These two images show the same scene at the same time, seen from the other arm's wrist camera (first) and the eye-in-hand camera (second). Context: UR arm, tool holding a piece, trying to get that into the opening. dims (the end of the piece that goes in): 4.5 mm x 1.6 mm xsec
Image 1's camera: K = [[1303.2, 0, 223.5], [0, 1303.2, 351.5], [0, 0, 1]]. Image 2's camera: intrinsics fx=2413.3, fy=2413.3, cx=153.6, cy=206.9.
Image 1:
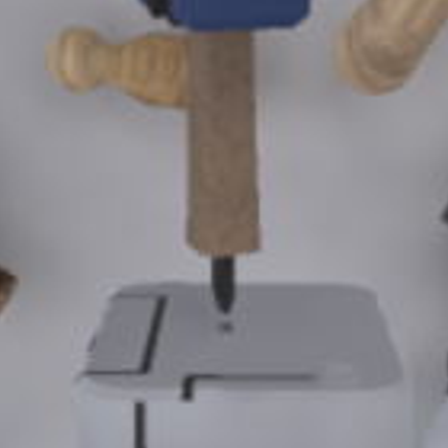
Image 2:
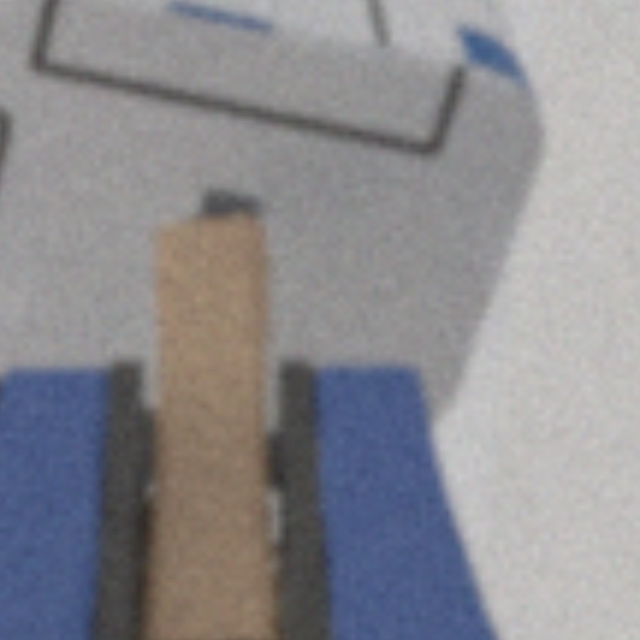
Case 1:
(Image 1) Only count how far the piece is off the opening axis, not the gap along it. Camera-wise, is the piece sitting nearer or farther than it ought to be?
nearer
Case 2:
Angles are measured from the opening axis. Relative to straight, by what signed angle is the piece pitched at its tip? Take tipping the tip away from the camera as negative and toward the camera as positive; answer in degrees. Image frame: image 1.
-2°
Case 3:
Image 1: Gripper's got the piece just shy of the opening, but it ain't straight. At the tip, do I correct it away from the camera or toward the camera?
Toward
